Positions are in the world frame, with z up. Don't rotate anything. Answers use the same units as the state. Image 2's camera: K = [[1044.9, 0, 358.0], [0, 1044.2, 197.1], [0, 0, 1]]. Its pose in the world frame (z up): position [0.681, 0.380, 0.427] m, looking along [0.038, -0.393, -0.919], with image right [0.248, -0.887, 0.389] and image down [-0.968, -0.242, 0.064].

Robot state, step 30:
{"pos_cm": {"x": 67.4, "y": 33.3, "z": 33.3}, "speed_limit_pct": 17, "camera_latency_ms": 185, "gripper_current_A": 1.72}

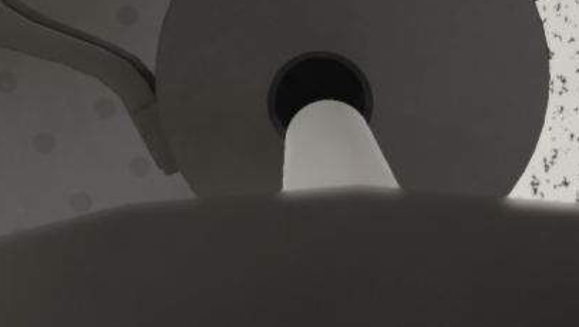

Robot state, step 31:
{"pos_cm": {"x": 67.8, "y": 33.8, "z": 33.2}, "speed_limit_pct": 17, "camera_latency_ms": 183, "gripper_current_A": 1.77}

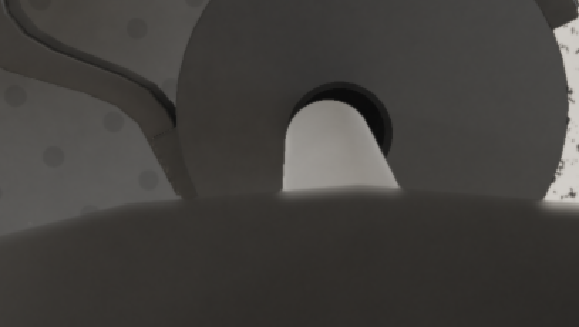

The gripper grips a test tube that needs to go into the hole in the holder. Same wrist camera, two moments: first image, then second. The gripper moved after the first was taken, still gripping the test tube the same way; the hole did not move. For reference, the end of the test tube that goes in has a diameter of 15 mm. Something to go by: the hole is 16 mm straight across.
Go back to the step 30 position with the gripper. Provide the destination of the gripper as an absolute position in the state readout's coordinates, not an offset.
{"x": 67.4, "y": 33.3, "z": 33.3}

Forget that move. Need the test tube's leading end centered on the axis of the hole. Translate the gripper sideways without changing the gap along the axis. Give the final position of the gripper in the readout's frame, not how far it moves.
{"x": 68.0, "y": 33.7, "z": 33.3}
